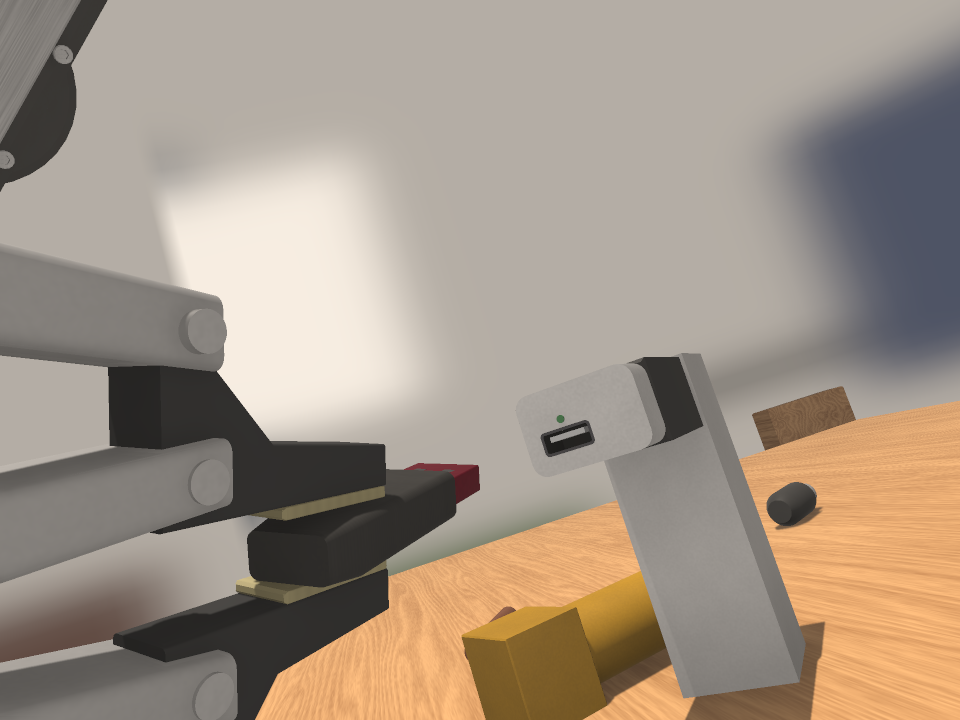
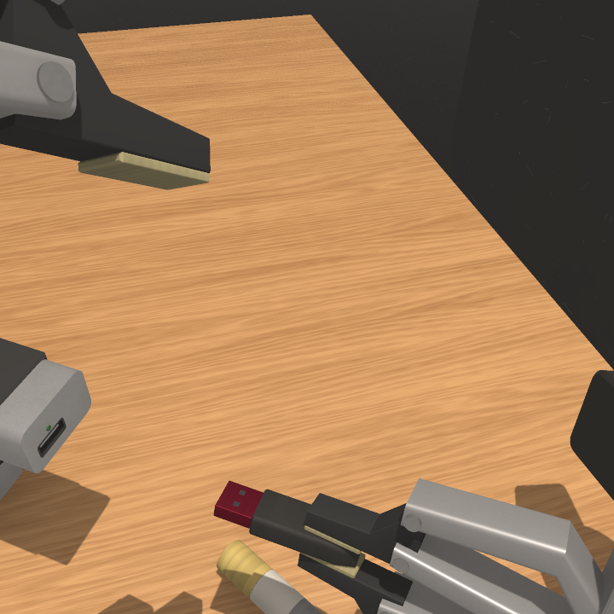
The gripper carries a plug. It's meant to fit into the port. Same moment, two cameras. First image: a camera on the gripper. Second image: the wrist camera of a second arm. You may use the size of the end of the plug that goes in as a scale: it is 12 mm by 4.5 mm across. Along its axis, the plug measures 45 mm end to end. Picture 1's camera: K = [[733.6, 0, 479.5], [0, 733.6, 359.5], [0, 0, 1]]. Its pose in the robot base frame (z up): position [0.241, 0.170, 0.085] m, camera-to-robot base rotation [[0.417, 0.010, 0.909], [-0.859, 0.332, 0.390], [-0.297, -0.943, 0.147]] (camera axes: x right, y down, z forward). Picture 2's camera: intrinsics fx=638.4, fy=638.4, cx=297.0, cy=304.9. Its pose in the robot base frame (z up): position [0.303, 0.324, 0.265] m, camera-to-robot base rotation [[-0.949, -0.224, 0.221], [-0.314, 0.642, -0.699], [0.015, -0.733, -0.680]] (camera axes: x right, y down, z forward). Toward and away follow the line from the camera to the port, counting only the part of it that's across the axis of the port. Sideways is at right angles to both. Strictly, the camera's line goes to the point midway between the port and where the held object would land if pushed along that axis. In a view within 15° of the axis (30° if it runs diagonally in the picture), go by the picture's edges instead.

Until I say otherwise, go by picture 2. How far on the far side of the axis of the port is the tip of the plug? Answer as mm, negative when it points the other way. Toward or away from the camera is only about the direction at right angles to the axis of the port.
0.8
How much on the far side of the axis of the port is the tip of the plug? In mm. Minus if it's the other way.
0.8
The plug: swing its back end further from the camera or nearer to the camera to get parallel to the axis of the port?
nearer
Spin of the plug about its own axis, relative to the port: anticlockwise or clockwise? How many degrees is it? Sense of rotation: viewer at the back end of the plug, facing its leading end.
clockwise, 18°
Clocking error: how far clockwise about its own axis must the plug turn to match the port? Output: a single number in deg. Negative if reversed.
-18
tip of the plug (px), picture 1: (448,476)
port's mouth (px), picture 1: (567,438)
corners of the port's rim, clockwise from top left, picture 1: (542,436), (586,422), (592,440), (548,454)
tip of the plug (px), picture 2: (221,497)
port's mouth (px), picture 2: (52,437)
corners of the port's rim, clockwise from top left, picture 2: (61,419), (65,427), (42,456), (38,447)
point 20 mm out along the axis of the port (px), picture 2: (103,455)
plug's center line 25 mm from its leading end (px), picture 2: (297,524)
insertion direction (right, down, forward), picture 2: [-0.94, -0.25, 0.25]
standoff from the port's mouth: 62.0 mm
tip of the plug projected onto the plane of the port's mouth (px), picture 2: (53,437)
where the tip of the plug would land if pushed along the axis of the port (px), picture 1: (569,440)
